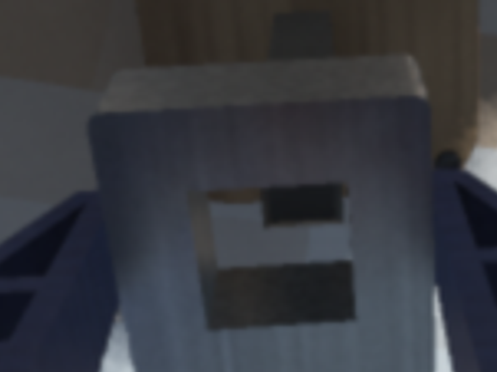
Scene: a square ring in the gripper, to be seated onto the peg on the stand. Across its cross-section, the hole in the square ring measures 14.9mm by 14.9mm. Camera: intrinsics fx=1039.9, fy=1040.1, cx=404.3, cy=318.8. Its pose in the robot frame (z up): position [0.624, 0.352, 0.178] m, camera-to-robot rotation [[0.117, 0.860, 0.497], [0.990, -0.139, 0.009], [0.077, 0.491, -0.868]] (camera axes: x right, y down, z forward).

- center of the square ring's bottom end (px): (278, 202)
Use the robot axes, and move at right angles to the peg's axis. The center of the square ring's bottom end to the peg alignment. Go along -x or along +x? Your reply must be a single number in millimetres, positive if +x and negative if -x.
-0.4
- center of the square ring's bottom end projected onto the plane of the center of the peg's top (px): (279, 198)
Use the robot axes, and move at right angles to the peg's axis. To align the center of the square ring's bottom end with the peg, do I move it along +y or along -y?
+y
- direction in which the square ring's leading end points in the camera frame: [-0.08, -0.49, 0.87]
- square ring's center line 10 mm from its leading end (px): (276, 242)
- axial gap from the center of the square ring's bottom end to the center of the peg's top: 1.2 mm
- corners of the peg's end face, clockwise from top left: (264, 162), (331, 158), (335, 219), (271, 223)
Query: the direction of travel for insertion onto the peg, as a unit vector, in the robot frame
[0.00, 0.00, -1.00]
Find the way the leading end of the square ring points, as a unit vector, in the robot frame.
[0.00, 0.00, -1.00]
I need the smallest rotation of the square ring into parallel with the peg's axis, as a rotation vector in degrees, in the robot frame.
[0, 0, 0]
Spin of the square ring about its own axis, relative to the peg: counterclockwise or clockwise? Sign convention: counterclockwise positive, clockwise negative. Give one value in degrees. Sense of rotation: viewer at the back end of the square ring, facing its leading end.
0
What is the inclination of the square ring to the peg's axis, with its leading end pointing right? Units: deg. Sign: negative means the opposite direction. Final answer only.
0
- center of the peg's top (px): (300, 191)
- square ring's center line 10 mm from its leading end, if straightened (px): (276, 241)
